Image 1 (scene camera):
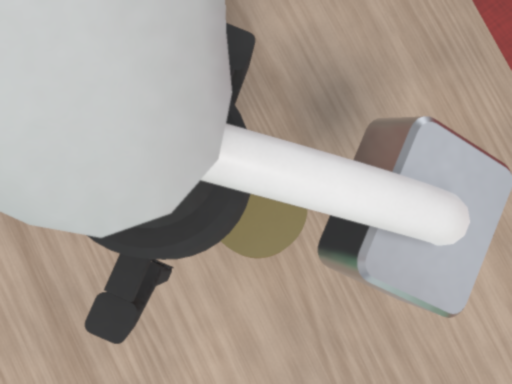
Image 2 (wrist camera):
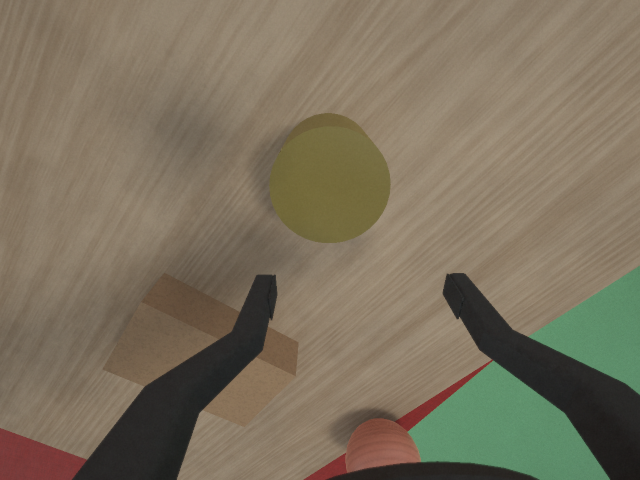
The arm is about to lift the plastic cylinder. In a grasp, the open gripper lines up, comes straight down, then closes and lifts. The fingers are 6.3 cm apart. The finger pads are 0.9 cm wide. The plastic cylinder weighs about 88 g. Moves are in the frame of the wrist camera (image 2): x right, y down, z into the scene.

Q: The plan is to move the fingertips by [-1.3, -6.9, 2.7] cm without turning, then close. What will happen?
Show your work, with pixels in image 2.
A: Open fingertips: [256, 128] and [392, 126]
Their height above the table: 2.2 cm
Way in: clear.
The fingers overlap it by 2.7 cm from their tips.
They meet a corner or a slope.
That's too steep for friction to hold.
Answer: It slips out as the fingers close.

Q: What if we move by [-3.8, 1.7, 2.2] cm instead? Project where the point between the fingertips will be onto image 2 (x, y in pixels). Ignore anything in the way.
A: [268, 315]

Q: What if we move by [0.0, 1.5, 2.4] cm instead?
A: [354, 310]

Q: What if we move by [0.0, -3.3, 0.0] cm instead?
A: [360, 195]

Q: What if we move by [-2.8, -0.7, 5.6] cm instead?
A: [296, 257]

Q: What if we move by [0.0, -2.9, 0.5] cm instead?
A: [358, 208]

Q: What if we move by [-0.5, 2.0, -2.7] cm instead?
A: [355, 368]

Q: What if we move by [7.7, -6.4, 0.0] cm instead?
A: [563, 112]

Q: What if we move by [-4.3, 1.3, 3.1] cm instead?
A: [262, 300]
